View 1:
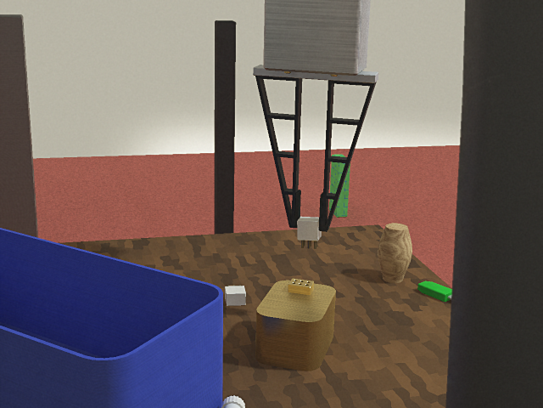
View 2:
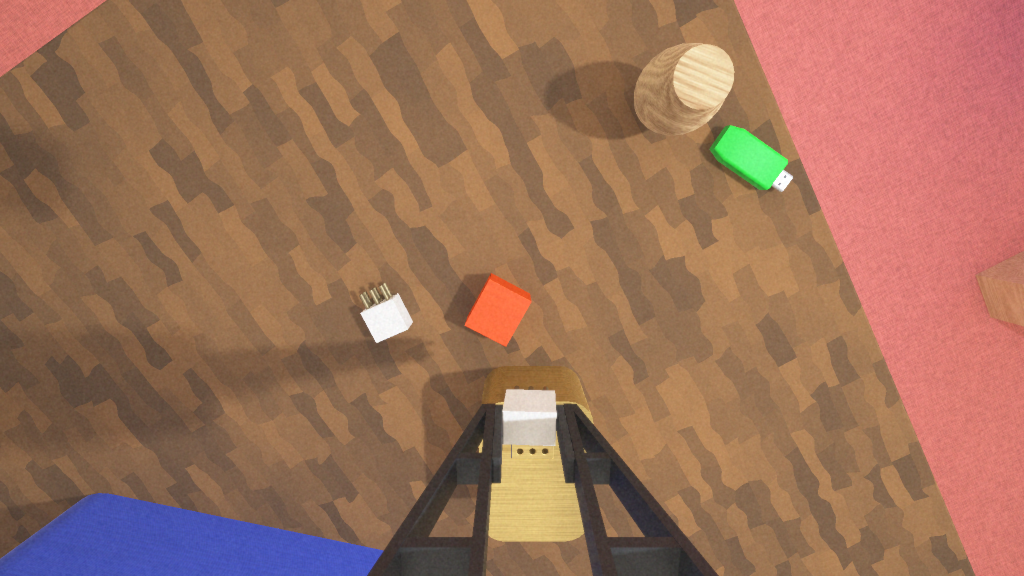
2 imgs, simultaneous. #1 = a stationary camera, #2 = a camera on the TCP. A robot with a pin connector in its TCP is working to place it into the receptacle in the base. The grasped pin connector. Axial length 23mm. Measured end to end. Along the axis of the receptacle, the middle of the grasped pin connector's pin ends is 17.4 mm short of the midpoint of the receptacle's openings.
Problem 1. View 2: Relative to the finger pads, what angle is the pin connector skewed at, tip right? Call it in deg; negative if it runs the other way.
4

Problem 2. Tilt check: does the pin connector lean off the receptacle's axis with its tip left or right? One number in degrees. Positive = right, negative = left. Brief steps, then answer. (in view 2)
Tip at x=531, y=395
20 mm back along its center line: x=529, y=424
If it were straight, that would be at x=533, y=424
The difference has a component of 4.2 px left
At about 3.23 px/mm, that's 4.2 / 3.23 = 1.3 mm
Its back end leans asin(1.3 / 20) = 4° that way, so its tip points right
So: 4

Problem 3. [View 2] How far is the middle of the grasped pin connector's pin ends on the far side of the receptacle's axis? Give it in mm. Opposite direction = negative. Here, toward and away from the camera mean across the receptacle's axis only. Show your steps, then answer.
View 2: tip at x=531, y=395, receptacle at x=532, y=446
View 1: tip at x=309, y=247, receptacle at x=301, y=282
Let g be the gap along the axis, d the offset away from view 2's camera, and s the offset to the right in view 2
s ≈ 1.0 mm
In view 2 it looks -16.9 mm out along the axis: 0.53 g + 0.85 d = -16.9
In view 1 it looks 27.9 mm out along the axis: 0.92 g - 0.39 d - 0.06 s = 27.9
Solving: g = 17.4 mm, d = -30.7 mm
So: -30.7

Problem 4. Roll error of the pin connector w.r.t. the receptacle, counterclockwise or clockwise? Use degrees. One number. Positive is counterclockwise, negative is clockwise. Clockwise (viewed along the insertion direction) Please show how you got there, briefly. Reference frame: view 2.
Across its tip, its midline runs from x=514, y=394 to x=547, y=395
Matched to the receptacle, that would run from x=514, y=394 to x=547, y=395
So it's rolled about 0°
So: 0
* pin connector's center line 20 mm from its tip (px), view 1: x=309, y=222
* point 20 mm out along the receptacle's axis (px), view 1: x=302, y=257
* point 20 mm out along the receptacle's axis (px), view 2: x=534, y=477
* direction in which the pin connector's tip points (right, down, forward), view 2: [0.07, -0.22, 0.97]
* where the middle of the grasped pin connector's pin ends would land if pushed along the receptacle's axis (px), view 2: x=529, y=375
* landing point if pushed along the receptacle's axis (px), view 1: x=308, y=267
